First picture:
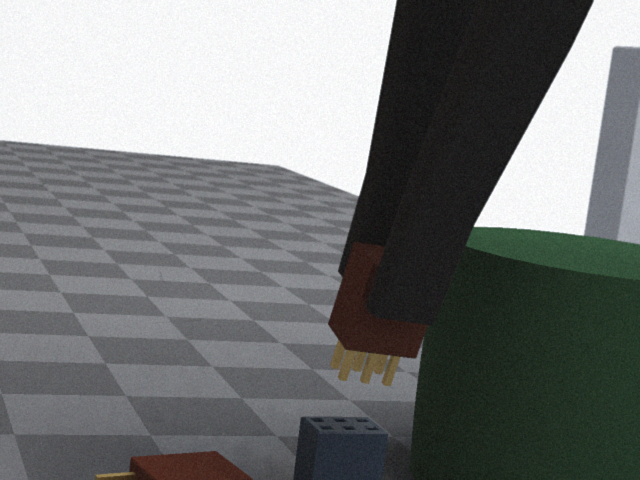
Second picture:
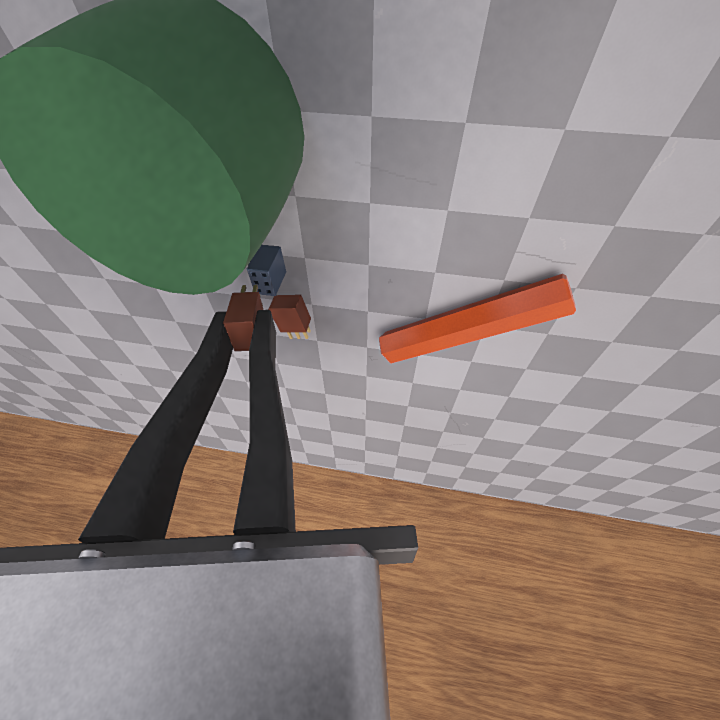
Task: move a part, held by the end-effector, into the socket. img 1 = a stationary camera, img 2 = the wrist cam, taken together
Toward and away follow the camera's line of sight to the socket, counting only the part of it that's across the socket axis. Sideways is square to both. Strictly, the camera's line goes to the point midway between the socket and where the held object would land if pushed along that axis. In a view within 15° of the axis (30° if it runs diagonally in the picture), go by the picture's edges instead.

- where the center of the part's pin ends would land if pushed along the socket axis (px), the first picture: (353, 424)
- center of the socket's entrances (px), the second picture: (261, 283)
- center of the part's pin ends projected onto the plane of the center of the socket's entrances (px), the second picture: (260, 280)
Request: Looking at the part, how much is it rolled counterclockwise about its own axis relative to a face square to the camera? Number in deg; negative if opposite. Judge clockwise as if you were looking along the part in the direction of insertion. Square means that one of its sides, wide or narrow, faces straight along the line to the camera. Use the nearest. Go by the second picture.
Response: 23
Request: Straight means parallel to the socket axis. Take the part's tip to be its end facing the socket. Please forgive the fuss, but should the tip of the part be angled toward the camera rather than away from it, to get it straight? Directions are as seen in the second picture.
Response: Yes
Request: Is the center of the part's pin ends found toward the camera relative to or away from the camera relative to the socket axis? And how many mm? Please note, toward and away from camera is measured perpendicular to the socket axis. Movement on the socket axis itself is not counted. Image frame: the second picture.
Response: toward, 1.9 mm
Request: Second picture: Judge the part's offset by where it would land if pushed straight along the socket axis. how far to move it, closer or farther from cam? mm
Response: farther, 1.9 mm
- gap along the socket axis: 10.6 mm
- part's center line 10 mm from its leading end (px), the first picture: (374, 333)
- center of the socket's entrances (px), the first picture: (344, 423)
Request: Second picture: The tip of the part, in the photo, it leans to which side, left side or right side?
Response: left
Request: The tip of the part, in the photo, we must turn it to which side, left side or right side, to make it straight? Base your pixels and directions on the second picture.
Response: right
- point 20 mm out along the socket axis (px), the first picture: (356, 331)
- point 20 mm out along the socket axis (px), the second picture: (246, 313)
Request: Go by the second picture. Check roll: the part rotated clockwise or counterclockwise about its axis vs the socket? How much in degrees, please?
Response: 0°
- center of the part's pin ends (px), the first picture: (360, 375)
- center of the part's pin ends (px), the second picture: (252, 295)
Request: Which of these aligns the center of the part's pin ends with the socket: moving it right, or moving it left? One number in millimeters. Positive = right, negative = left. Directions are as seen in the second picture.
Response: 0.9
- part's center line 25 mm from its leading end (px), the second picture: (243, 333)
